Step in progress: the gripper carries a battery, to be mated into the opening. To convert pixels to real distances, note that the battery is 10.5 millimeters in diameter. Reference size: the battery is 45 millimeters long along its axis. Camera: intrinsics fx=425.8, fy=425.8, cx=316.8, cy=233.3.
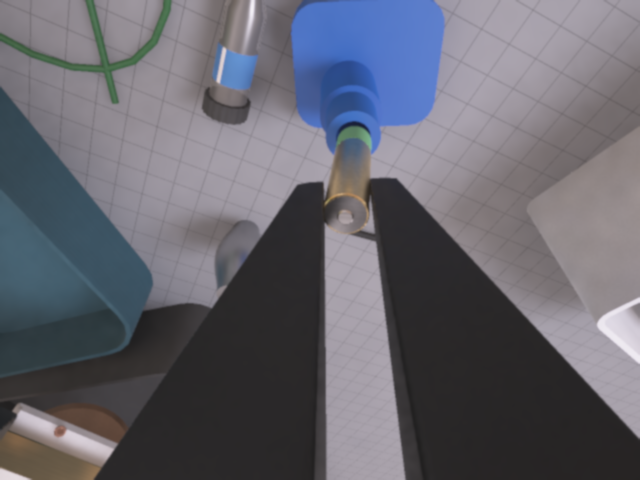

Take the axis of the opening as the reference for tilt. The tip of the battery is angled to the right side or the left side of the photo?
It is angled to the right side.

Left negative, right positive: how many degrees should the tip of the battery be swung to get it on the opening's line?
-5°

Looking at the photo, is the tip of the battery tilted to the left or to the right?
To the right.

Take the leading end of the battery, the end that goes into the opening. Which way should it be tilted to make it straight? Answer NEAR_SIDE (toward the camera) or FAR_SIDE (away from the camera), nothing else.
NEAR_SIDE
